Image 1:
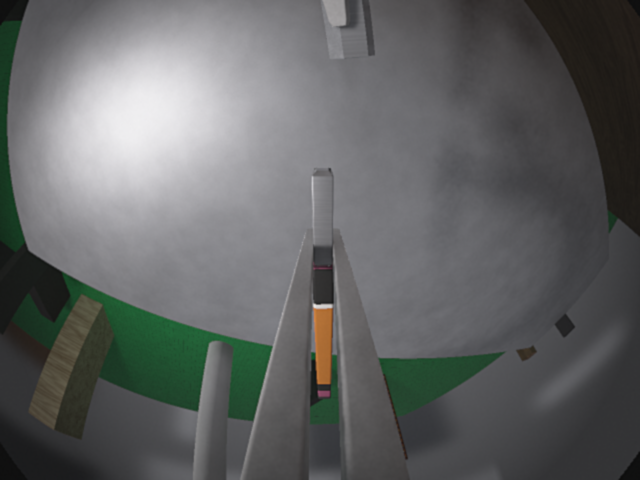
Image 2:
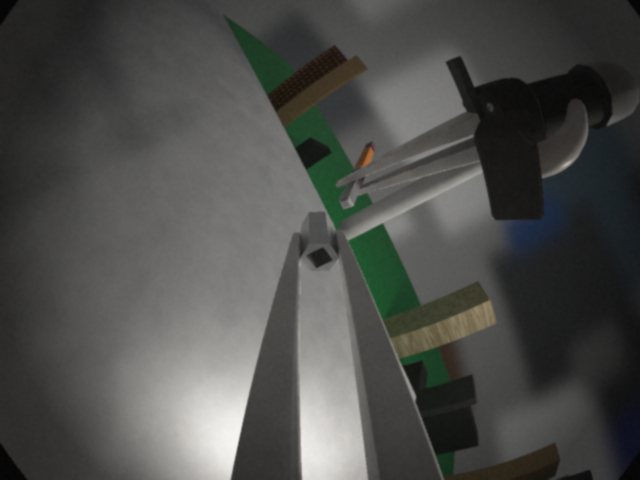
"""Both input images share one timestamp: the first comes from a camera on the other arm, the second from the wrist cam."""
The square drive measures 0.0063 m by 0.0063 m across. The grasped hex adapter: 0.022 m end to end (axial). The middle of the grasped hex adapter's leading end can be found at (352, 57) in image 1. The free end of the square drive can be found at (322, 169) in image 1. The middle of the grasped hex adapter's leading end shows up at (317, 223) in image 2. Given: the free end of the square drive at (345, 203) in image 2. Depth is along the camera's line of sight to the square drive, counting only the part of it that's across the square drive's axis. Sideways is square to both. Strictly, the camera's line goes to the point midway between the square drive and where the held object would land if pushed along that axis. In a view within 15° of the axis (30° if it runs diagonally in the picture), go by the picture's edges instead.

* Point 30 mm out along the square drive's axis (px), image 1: (321, 68)
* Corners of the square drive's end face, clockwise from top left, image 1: (313, 167), (330, 167), (331, 170), (313, 171)
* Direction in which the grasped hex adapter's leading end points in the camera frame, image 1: [0.14, 0.71, 0.69]
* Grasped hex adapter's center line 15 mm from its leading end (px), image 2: (318, 245)
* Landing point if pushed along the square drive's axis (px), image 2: (336, 190)
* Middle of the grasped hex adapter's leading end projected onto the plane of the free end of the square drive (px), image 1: (351, 168)
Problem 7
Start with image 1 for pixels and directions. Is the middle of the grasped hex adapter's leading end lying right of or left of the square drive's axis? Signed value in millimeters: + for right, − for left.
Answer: 8.8
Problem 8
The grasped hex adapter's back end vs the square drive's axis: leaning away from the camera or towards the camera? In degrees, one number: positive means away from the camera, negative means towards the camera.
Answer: -17.9
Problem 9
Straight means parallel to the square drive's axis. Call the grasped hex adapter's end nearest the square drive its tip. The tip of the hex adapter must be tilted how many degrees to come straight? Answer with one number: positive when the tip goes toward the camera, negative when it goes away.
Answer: +17.9°
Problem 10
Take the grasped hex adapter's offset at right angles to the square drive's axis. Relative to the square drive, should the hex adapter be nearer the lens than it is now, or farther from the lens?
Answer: Nearer
